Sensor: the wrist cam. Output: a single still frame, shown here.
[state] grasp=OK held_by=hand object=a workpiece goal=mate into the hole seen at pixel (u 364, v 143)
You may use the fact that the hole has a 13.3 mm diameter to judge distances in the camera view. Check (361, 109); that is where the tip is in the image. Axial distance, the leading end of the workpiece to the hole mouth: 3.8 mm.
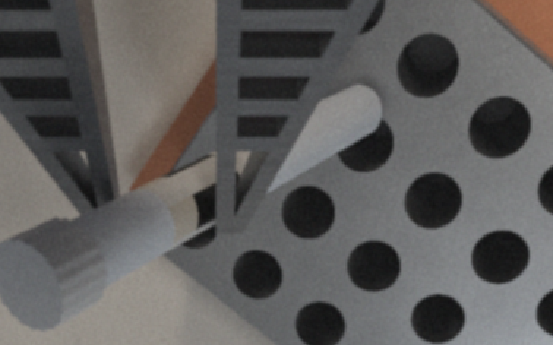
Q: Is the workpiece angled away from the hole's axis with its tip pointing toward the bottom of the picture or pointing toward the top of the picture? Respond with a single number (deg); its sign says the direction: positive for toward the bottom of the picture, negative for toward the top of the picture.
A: -5.2
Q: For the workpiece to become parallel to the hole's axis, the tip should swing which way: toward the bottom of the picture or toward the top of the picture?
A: down
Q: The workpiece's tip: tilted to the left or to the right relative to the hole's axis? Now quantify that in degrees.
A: right, 19.5°
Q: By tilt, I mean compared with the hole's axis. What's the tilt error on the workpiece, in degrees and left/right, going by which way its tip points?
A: 19.5° right
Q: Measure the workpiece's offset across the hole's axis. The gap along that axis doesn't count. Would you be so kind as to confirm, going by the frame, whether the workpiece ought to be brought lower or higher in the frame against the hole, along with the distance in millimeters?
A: Lower, 8.0 mm
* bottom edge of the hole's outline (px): (362, 172)
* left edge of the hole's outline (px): (336, 142)
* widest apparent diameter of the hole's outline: 60 px
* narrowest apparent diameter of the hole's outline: 57 px
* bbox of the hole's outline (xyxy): [336, 113, 393, 172]
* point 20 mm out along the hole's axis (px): (355, 161)
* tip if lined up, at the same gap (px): (363, 146)
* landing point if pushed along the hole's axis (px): (363, 107)
